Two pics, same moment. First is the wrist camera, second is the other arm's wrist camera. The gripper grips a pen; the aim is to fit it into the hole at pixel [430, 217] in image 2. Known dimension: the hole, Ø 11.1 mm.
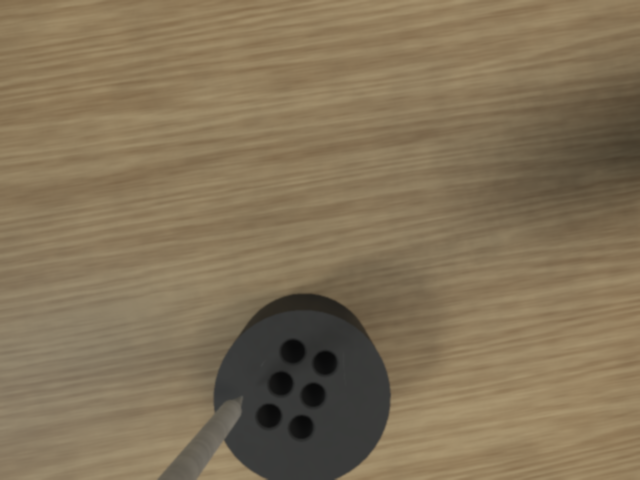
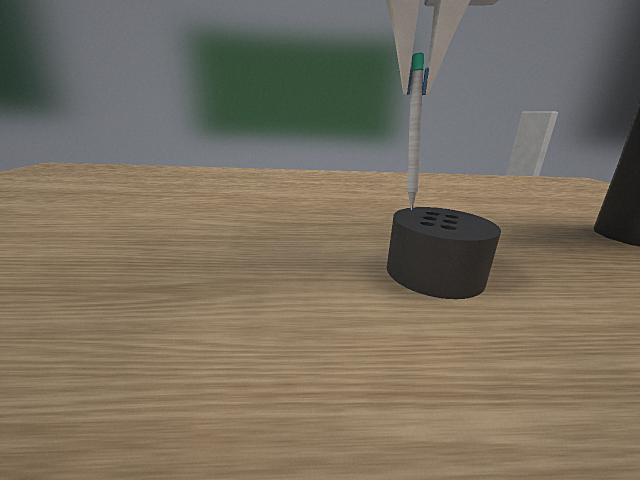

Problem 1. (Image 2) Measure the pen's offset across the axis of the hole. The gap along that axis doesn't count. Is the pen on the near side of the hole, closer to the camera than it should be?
Yes

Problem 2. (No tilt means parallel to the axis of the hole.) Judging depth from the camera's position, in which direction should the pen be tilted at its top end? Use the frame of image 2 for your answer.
Toward the camera's position

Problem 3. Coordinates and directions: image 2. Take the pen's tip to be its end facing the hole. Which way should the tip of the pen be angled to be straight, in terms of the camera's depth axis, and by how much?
Away from the camera, 4°

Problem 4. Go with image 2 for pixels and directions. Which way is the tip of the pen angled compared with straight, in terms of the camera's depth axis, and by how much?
Toward the camera, 4°

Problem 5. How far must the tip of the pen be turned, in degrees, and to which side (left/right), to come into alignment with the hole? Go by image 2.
6 degrees, left

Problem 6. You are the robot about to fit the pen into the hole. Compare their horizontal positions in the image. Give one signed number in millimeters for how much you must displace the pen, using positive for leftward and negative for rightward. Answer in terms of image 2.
-15.3 mm
